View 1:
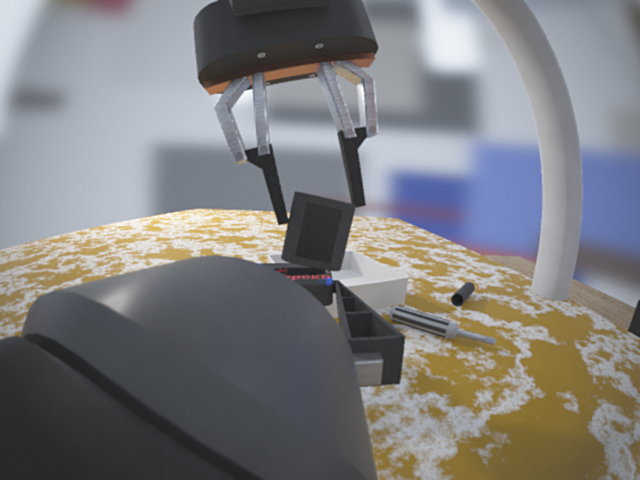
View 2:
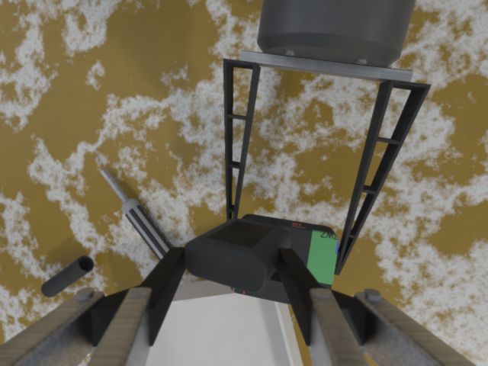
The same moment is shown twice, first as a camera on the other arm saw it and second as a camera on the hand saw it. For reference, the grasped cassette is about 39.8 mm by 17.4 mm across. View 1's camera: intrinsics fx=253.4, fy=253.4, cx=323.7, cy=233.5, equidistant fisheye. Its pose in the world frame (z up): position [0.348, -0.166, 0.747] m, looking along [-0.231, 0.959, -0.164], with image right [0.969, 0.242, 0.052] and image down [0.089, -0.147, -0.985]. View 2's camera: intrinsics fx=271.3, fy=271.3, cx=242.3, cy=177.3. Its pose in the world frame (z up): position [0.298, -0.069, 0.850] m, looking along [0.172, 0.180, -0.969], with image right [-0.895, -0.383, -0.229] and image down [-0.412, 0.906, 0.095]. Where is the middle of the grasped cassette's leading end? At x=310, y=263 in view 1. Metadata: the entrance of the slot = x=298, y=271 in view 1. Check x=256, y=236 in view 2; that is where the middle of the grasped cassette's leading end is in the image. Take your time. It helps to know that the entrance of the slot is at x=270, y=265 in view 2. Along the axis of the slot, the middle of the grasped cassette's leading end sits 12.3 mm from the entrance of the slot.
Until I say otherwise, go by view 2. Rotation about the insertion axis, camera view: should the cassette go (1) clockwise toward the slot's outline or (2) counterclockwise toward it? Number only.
1
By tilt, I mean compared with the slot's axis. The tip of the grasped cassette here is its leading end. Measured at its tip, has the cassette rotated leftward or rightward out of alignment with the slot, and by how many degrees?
Rightward, 13°
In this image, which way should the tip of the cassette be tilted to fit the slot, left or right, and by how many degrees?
Left, 13 degrees
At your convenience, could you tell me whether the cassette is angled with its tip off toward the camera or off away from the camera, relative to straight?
Toward
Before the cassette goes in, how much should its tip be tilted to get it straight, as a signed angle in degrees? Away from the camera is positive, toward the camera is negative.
+3°
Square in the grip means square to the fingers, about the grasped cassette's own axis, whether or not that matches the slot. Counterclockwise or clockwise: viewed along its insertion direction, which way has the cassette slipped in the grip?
It has slipped clockwise in the grip.
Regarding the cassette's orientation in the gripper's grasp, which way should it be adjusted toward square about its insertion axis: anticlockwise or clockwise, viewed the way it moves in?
Anticlockwise
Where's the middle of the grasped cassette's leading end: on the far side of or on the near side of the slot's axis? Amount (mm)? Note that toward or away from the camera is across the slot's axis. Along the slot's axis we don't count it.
19.4 mm to the near side
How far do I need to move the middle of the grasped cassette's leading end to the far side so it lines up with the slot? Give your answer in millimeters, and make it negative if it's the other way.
19.4
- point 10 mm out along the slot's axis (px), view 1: x=297, y=258
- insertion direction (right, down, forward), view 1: [0.00, 0.98, 0.18]
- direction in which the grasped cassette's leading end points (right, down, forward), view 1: [-0.22, 0.97, 0.14]
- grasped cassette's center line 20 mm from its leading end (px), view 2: x=243, y=247
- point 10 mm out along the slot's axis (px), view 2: x=269, y=272
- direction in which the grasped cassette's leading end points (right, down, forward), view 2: [0.39, -0.09, 0.92]
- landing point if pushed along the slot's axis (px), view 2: x=259, y=230
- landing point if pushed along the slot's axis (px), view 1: x=311, y=281
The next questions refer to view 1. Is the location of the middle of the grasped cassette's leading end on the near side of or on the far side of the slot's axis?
near side
